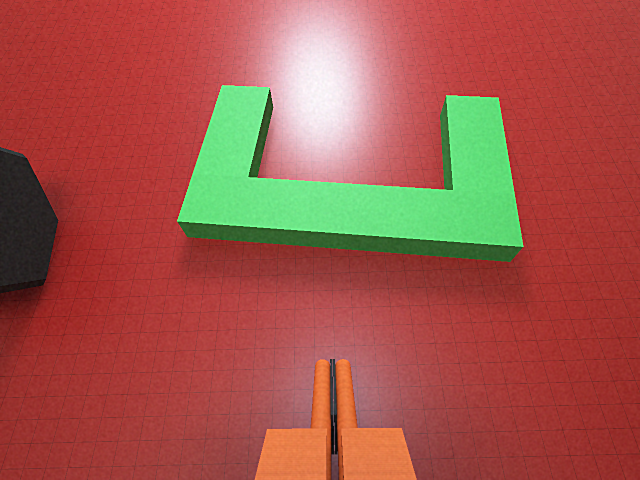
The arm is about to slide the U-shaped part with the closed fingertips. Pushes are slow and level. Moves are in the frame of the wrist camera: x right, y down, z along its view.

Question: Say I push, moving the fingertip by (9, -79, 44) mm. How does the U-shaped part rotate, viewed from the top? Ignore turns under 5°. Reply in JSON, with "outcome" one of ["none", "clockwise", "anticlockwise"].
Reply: {"outcome": "none"}
